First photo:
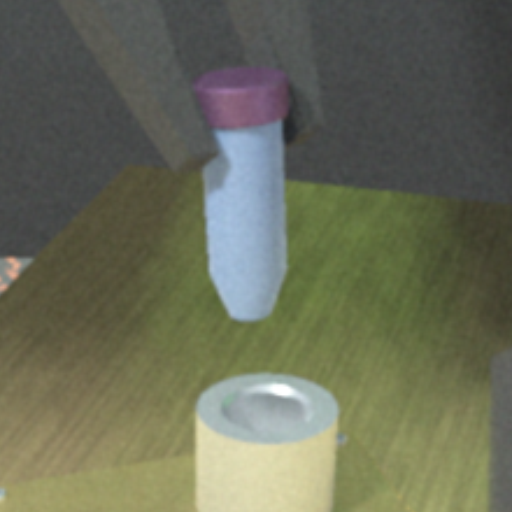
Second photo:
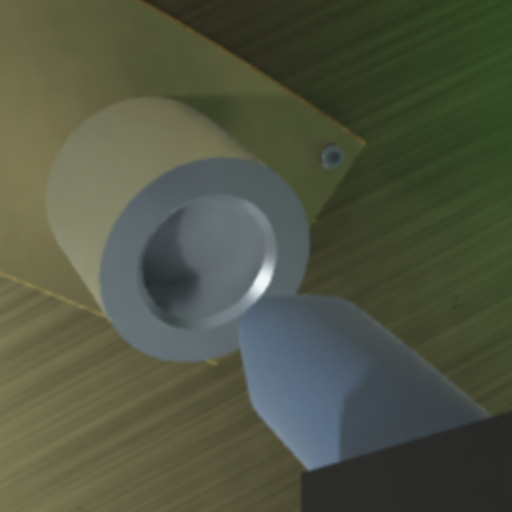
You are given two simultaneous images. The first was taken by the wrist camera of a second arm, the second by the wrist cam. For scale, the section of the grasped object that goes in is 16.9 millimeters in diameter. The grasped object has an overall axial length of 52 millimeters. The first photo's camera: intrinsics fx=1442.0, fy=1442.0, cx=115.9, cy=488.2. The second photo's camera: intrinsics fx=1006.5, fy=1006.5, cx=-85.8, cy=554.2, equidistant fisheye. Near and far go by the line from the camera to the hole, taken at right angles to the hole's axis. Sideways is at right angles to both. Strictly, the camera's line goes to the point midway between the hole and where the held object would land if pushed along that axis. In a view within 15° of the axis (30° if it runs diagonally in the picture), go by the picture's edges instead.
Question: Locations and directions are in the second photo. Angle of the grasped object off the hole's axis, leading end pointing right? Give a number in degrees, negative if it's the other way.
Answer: -5
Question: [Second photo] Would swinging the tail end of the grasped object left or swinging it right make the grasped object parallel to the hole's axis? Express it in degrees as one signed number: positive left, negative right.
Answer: 5
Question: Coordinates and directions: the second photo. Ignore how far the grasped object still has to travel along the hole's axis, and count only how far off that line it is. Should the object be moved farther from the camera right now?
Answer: Yes
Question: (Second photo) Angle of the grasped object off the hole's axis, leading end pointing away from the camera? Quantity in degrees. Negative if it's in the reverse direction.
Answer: 4
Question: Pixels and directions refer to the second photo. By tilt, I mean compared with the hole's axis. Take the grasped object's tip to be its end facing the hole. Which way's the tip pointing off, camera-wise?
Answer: Away from the camera.
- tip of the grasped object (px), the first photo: [250, 312]
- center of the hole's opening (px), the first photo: [267, 407]
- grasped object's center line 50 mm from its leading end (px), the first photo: [239, 86]
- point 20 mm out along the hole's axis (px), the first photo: [269, 330]
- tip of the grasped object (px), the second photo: [272, 328]
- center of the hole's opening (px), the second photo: [208, 264]
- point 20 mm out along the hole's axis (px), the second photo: [270, 336]
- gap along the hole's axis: 0.0241 m
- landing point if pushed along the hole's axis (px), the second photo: [195, 241]
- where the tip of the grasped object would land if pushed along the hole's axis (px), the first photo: [248, 405]
